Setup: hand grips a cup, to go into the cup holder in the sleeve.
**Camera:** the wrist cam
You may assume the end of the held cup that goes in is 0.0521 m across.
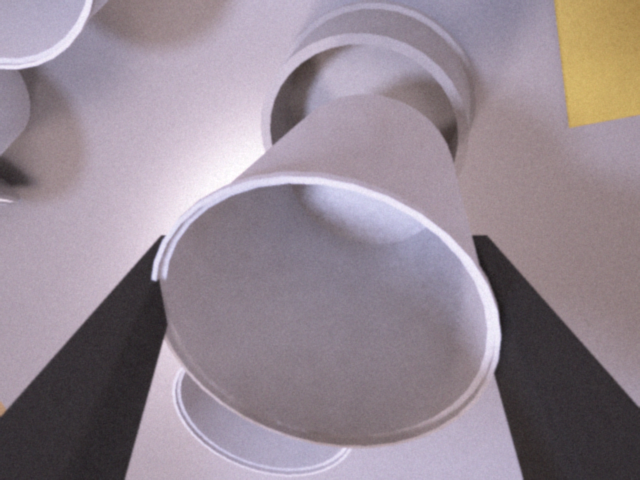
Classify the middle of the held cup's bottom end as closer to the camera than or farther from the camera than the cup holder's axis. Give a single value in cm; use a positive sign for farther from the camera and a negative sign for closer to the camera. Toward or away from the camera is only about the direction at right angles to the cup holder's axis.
-0.21

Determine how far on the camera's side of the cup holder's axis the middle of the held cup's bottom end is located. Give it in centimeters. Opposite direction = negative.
0.21

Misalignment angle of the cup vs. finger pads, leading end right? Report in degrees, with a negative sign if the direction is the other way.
12

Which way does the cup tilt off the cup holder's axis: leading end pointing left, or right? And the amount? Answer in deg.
0 degrees

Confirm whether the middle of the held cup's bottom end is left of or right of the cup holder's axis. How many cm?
right, 0.57 cm

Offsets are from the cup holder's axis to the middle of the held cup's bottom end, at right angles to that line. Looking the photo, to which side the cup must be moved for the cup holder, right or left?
Left

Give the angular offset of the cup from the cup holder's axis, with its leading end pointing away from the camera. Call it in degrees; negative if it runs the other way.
0
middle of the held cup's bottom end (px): (367, 175)
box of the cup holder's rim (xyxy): [270, 44, 457, 219]
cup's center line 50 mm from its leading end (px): (336, 271)
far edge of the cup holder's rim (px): (336, 213)
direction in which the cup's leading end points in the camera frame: [0.21, -0.55, 0.81]
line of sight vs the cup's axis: 29 degrees
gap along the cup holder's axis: 2.60 cm
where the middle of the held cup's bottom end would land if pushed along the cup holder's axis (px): (379, 139)
